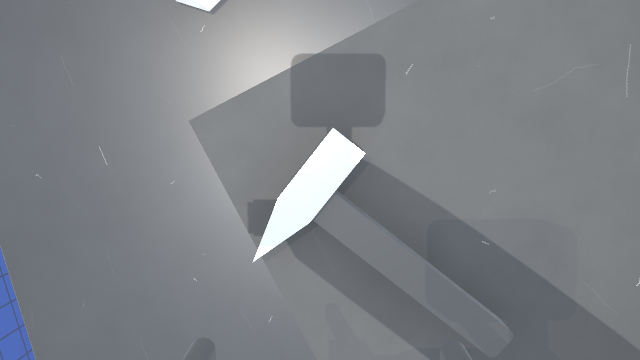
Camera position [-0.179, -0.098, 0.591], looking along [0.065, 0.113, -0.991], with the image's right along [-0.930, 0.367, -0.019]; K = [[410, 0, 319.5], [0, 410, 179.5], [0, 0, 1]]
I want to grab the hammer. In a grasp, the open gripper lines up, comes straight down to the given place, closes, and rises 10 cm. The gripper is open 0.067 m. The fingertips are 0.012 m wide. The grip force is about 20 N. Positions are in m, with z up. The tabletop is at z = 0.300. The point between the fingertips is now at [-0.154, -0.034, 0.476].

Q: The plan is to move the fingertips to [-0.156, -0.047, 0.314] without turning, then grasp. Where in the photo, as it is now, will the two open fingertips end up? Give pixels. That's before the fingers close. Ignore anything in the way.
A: [276, 209] and [373, 209]

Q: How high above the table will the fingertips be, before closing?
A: 0.014 m

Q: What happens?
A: A finger hits the hammer on the way in.

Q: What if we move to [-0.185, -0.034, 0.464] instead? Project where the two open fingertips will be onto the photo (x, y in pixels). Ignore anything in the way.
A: [314, 302] and [520, 304]
